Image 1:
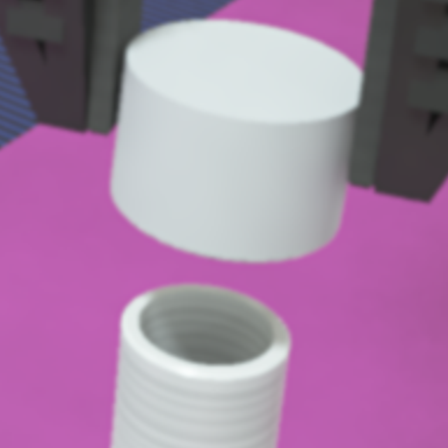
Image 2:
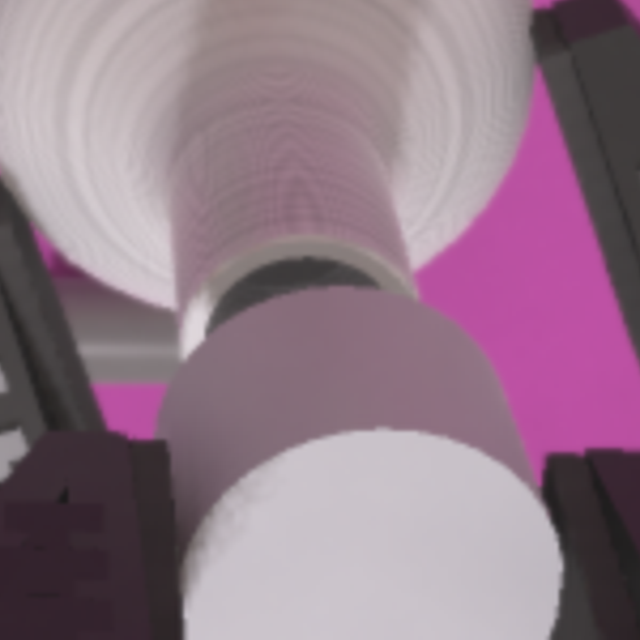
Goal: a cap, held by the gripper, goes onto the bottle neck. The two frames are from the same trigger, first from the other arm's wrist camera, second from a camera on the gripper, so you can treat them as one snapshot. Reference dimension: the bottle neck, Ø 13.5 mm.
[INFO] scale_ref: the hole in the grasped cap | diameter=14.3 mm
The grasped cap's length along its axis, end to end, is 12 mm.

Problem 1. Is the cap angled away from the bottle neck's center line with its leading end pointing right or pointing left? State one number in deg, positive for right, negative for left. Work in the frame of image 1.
-2
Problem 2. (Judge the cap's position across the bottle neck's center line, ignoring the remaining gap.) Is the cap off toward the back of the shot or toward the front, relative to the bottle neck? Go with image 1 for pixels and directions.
Toward the back
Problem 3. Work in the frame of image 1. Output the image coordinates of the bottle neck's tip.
[205, 327]
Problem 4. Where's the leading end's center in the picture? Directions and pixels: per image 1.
[223, 202]
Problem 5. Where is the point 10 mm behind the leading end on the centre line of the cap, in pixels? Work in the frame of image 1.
[241, 89]
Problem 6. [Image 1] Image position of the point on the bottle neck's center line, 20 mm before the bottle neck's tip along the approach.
[229, 102]
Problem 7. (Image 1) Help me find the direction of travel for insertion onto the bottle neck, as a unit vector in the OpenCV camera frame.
[-0.03, 0.93, 0.37]
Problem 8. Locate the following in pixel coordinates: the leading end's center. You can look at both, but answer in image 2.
[329, 435]
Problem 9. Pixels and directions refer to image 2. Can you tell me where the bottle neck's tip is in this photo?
[304, 345]
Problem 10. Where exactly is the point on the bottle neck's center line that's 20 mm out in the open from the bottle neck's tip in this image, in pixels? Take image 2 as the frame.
[348, 584]
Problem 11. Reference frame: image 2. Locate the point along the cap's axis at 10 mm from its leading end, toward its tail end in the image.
[363, 566]
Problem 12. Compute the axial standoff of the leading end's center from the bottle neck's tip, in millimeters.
10.6
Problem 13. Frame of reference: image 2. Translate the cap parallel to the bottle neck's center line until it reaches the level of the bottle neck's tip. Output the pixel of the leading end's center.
[307, 317]
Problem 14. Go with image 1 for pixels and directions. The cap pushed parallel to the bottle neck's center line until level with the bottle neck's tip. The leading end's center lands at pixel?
[211, 316]
